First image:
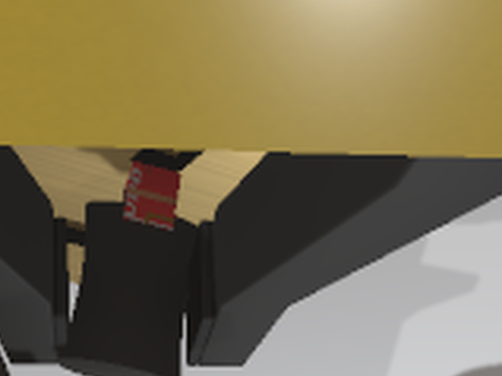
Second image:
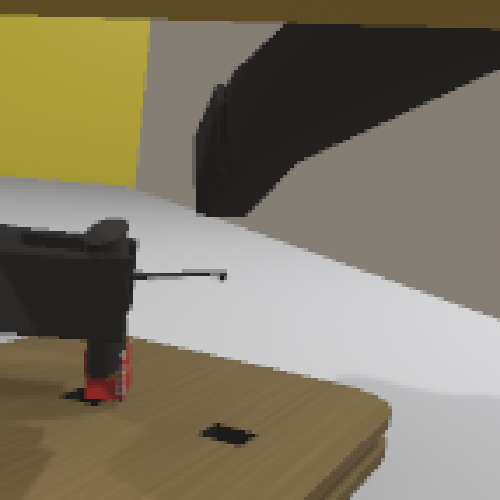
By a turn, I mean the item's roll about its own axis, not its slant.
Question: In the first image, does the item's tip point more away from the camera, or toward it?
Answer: Away
